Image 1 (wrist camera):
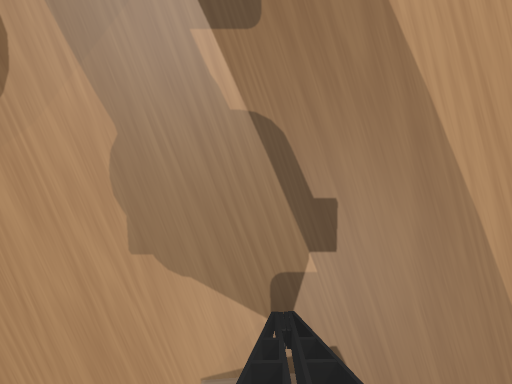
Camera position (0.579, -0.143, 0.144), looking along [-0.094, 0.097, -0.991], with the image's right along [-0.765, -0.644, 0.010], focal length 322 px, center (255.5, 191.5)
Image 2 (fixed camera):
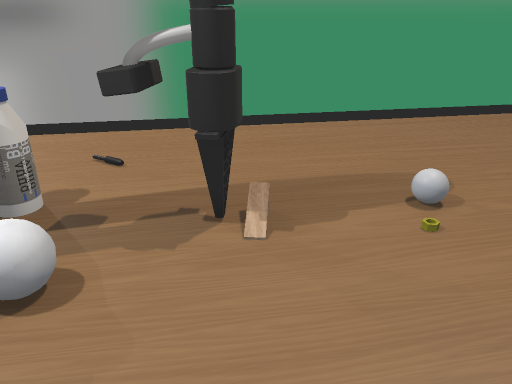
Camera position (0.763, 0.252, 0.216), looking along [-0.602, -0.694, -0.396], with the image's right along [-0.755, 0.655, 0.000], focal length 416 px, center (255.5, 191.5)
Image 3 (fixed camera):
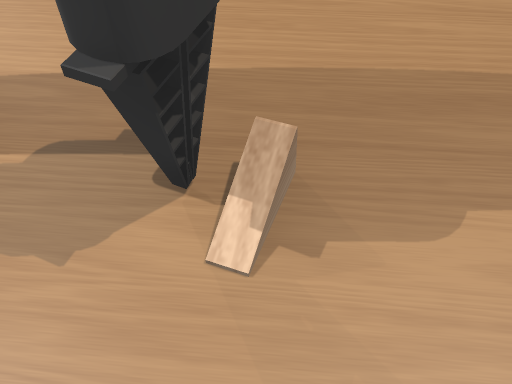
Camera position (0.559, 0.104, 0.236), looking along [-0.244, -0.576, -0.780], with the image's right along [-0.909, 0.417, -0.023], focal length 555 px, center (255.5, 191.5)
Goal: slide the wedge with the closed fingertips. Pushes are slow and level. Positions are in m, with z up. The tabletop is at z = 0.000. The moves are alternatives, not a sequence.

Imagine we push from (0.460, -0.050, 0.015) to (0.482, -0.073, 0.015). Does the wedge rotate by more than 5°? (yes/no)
yes

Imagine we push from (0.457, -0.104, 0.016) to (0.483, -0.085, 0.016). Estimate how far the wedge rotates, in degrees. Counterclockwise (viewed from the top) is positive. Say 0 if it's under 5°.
12
